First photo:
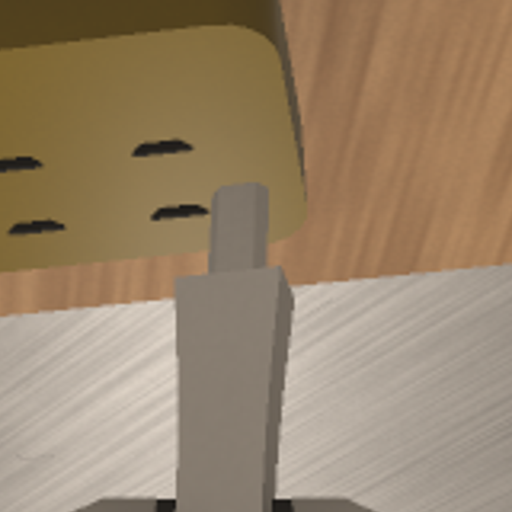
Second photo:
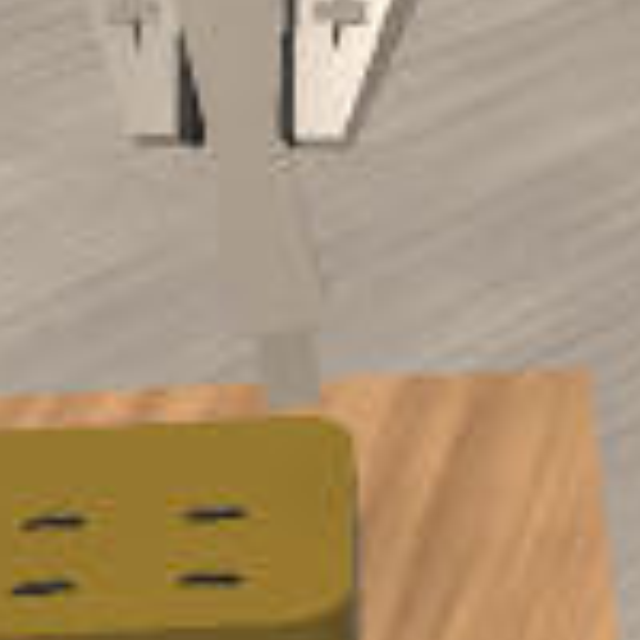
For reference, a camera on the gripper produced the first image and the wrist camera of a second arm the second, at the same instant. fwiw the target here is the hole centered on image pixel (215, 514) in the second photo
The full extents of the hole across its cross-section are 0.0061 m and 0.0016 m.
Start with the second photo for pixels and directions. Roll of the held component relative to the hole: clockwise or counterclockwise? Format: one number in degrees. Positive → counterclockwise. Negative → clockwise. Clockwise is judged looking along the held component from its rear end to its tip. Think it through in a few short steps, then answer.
Across its tip, its midline runs from (267, 408) to (322, 398)
Matched to the hole, that would run from (267, 406) to (322, 400)
So it's rolled about 6° counterclockwise
So: 6
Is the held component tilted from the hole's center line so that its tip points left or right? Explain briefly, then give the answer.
Tip at (295, 403)
30 mm back along its center line: (249, 150)
If it were straight, that would be at (271, 138)
The difference has a component of 23.6 px left
At about 10.76 px/mm, that's 23.6 / 10.76 = 2.2 mm
Its rear end leans asin(2.2 / 30) = 4° that way, so its tip points right
So: Right
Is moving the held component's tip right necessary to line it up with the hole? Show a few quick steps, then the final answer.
Tip at (295, 403), hole at (215, 514)
Gap along the axis ≈ 9.9 mm
Pushed straight in, it lands at (302, 484)
Its miss has a component of 88.9 px right
Scale that way ≈ 10.06 px/mm
Offset = 88.9 / 10.06 = 8.8 mm
So: No
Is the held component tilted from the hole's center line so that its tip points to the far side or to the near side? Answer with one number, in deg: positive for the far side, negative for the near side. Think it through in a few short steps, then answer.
If it were straight, the held component would be seen about 56° from end-on
It's seen about 53° from end-on
Its rear end leans 56 - 53 = 3° to the near side, so its tip points to the far side
So: 3
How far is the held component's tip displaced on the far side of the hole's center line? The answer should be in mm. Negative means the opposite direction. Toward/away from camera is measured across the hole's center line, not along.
3.5
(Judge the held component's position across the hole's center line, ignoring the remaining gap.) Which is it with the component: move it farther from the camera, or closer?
Move it closer to the camera, 3.5 mm.
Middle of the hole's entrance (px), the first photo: (161, 147)
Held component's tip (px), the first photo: (239, 187)
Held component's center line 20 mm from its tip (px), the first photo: (231, 379)
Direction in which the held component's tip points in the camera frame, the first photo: [0.04, -0.71, 0.70]
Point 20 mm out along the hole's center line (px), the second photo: (197, 345)
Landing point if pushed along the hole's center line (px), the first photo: (237, 110)
